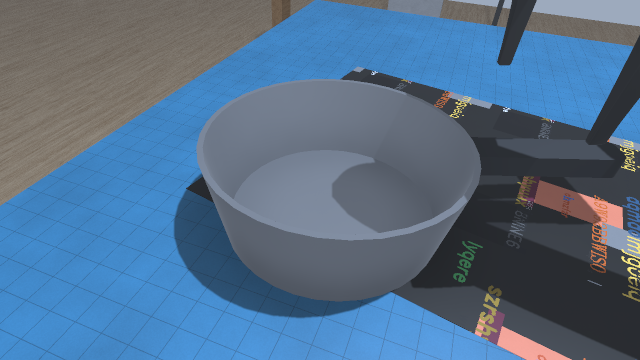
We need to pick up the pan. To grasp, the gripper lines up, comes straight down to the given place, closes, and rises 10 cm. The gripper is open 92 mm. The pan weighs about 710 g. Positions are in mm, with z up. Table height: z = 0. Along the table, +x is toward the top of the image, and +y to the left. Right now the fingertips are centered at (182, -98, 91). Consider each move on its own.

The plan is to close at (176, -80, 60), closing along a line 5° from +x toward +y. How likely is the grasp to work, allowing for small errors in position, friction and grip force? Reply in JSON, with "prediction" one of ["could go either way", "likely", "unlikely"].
{"prediction": "unlikely"}

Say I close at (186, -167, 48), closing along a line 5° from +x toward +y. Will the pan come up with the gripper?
No

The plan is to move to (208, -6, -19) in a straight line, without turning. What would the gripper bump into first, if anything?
The pan

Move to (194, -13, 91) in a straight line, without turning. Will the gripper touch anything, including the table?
No

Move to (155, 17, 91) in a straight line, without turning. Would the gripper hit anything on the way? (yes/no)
no
